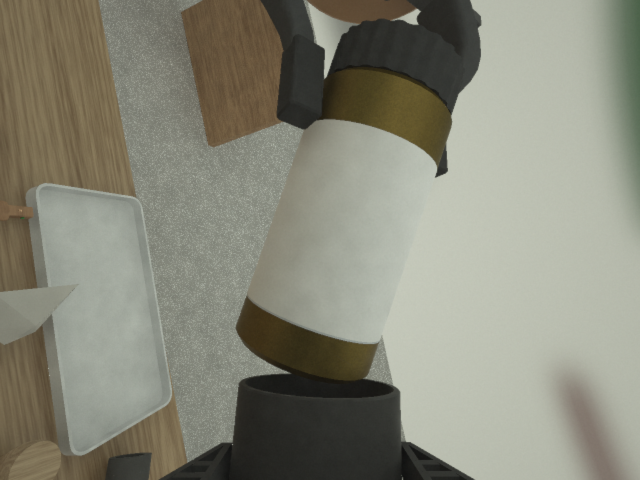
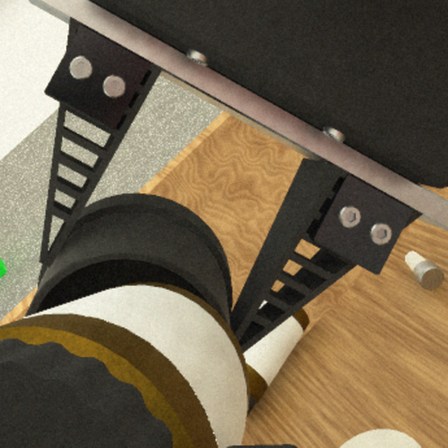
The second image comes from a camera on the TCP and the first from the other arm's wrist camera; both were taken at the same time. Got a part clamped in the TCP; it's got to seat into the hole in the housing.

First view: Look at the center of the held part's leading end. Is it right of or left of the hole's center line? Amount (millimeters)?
left, 5.8 mm
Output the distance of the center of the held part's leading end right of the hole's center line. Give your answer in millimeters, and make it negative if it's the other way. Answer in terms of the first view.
-5.8
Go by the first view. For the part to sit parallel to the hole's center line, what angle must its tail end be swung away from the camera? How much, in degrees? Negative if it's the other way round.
14
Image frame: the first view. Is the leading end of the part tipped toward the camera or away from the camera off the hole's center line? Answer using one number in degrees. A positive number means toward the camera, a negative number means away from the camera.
-14
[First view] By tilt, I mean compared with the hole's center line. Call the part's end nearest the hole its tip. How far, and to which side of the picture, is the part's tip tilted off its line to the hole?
16° to the left
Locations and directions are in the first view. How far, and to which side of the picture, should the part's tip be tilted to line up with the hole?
16° to the right
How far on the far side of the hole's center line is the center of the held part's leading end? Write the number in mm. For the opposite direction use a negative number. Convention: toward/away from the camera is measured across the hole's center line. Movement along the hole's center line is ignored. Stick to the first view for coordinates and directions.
-0.9
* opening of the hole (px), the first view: (319, 383)
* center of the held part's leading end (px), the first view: (300, 351)
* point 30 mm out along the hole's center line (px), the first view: (324, 277)
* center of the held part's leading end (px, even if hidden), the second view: (150, 383)
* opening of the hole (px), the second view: (125, 352)
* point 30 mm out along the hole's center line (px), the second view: (110, 442)
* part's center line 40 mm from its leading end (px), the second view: (101, 437)
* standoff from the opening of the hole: 8.3 mm
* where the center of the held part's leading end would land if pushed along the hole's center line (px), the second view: (152, 362)
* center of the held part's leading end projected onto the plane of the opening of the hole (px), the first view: (298, 383)
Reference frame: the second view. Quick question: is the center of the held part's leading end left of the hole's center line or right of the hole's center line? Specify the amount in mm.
right, 5.7 mm
